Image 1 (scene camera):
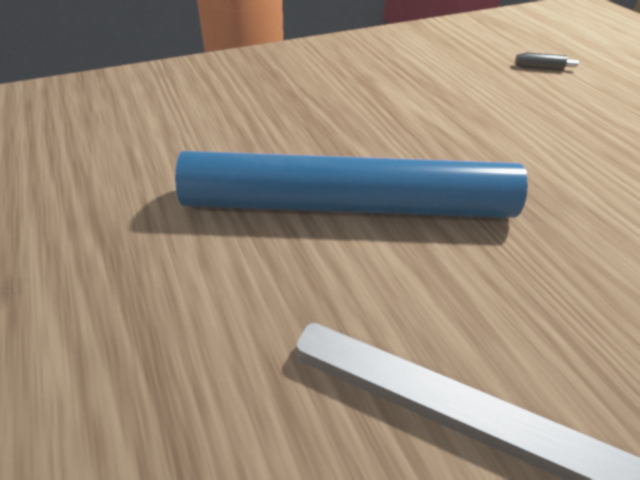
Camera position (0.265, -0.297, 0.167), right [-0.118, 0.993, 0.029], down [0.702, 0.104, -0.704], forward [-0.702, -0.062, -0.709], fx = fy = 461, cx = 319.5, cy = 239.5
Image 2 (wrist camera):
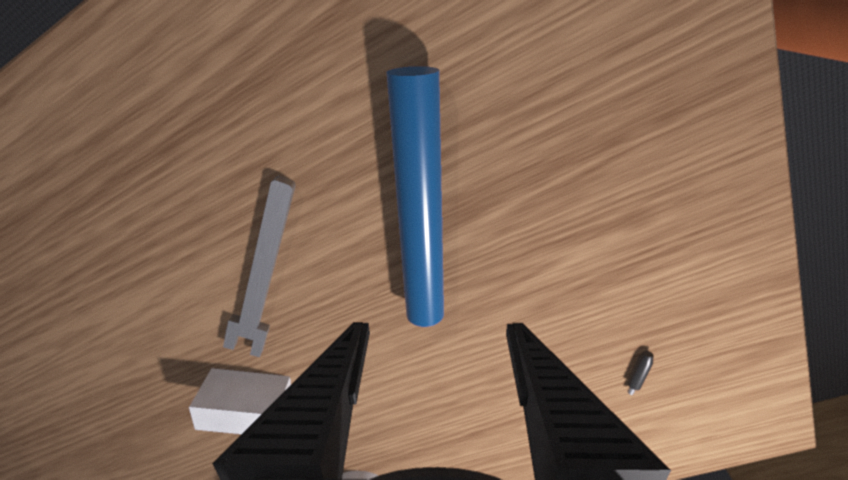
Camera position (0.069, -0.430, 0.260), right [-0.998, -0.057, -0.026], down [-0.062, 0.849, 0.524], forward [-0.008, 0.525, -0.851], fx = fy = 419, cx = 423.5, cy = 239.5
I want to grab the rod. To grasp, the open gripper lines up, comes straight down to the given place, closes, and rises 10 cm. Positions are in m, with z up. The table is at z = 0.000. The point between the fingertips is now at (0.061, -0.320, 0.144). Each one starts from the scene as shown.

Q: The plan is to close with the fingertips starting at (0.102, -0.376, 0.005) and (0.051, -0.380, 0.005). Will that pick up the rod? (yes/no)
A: yes

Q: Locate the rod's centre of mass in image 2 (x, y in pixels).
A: (420, 212)

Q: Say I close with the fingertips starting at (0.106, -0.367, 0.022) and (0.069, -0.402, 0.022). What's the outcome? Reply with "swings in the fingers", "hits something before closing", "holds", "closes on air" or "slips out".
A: slips out

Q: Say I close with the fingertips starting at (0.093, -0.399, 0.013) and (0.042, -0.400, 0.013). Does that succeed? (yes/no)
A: no

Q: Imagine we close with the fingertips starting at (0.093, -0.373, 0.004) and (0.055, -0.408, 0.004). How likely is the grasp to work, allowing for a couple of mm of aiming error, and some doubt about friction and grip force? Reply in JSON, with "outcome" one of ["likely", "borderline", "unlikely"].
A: {"outcome": "unlikely"}

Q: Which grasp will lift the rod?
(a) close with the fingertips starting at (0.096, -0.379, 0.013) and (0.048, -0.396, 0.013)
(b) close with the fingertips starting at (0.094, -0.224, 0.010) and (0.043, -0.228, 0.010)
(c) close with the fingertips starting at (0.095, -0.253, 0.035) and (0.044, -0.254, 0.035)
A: (b)

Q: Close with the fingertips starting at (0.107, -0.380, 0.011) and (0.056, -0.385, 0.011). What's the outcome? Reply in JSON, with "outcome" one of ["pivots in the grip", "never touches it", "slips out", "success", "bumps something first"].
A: {"outcome": "success"}

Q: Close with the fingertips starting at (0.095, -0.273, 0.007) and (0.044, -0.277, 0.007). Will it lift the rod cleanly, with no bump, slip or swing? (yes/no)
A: yes
